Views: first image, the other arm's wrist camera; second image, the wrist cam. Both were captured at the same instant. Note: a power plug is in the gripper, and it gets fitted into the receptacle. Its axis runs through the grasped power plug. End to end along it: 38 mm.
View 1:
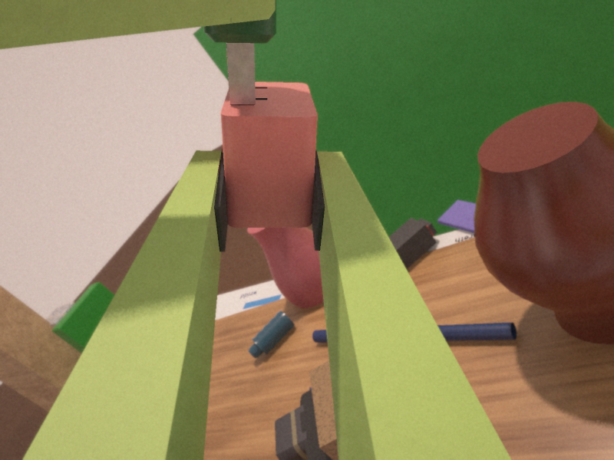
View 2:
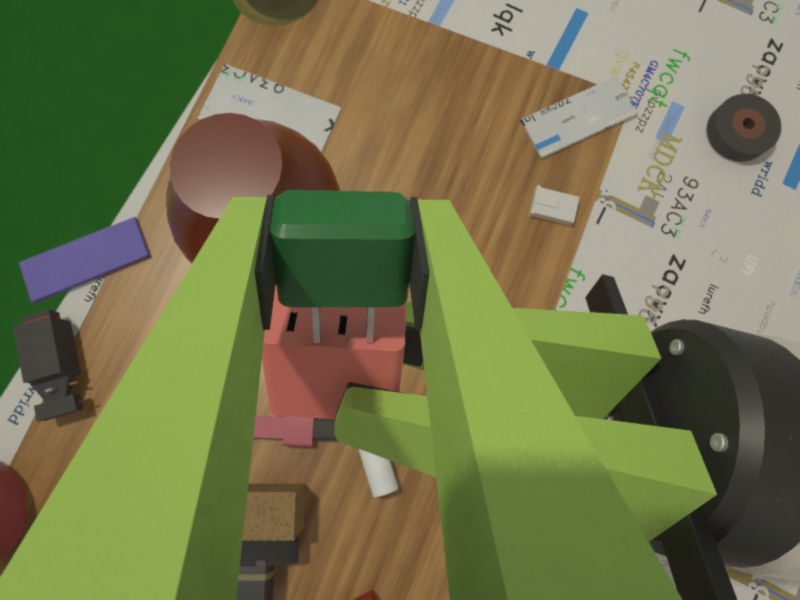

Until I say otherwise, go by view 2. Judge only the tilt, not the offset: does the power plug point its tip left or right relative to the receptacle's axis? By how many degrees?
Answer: 0°
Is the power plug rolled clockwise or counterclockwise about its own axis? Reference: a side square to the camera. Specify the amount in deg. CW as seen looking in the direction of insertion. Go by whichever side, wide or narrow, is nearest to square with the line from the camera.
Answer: 0°
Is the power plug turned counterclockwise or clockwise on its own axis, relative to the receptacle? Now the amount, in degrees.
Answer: 5° counterclockwise
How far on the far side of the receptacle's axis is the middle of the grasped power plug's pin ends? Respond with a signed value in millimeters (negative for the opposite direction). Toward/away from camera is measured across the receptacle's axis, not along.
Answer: -4.2
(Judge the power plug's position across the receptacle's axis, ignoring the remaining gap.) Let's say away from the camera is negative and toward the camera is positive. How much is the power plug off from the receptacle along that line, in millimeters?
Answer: +4.2 mm
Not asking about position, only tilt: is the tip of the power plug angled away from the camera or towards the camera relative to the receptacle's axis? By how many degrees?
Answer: 0°
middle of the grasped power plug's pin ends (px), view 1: (241, 98)
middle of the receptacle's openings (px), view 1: (255, 93)
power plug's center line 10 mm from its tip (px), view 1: (240, 58)
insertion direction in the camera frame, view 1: [-0.04, 0.86, 0.51]
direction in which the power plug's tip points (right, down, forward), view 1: [-0.04, 0.86, 0.51]
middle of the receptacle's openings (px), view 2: (317, 323)
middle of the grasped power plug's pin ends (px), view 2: (343, 334)
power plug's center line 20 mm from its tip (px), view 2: (343, 273)
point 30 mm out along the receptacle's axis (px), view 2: (312, 226)
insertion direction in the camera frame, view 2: [-0.07, 0.72, 0.69]
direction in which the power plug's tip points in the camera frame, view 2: [-0.07, 0.72, 0.69]
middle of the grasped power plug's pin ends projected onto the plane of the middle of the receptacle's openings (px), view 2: (343, 334)
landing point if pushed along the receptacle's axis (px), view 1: (241, 99)
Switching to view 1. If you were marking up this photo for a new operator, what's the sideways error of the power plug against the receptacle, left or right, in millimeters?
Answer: Left, 3.6 mm
